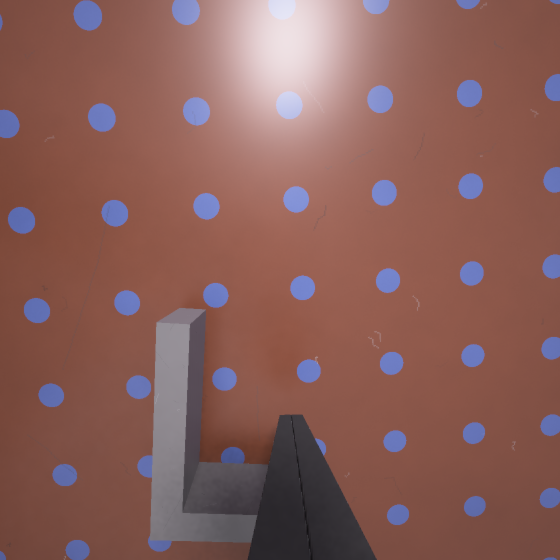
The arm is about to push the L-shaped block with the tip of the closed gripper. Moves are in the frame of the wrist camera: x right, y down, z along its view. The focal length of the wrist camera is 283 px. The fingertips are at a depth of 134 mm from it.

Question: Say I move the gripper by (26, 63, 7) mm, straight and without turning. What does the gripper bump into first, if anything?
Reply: Nothing
